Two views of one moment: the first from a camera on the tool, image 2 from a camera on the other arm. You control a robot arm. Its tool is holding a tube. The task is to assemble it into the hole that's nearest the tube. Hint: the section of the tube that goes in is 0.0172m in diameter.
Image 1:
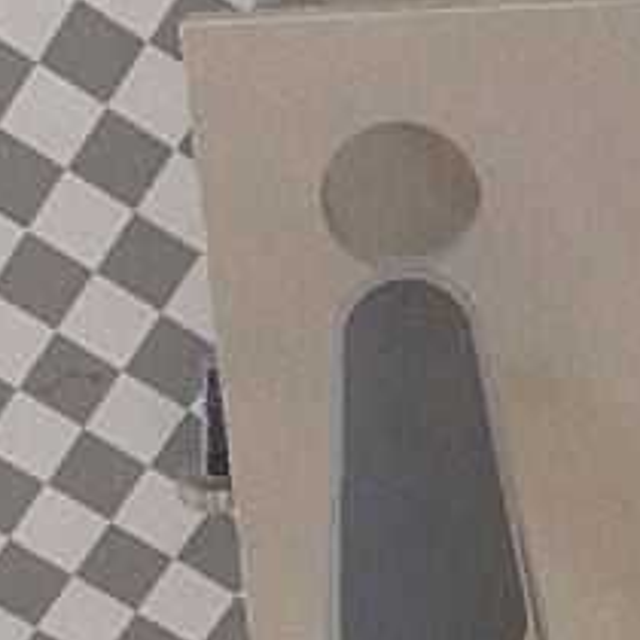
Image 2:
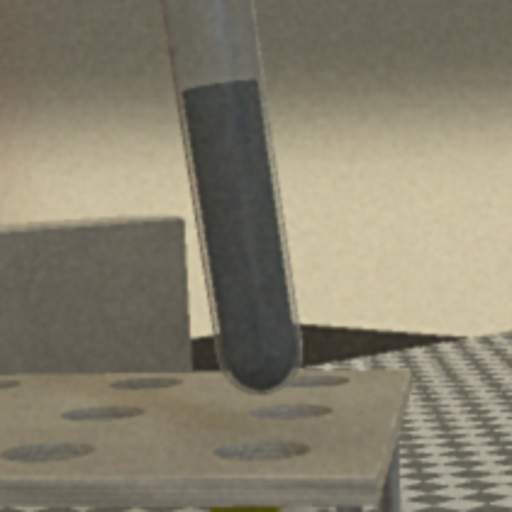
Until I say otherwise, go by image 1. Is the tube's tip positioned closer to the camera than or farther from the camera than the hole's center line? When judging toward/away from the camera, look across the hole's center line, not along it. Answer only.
farther
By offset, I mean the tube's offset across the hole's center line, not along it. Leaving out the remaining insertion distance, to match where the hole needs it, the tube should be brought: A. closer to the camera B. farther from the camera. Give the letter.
A
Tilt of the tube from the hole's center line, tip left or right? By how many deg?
6.4 degrees left
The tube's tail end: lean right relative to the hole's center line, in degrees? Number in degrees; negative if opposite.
6.4
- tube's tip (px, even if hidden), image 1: x=404, y=312
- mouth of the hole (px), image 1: x=400, y=199
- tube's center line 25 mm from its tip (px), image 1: x=414, y=415
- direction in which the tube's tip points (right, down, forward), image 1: [-0.11, -0.27, 0.96]
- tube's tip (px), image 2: x=266, y=393
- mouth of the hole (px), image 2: x=262, y=450
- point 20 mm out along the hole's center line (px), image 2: x=258, y=347
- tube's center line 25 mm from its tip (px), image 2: x=247, y=268
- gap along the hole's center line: 9 mm
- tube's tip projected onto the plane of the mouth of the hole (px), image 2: x=267, y=439
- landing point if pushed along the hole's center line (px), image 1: x=410, y=280
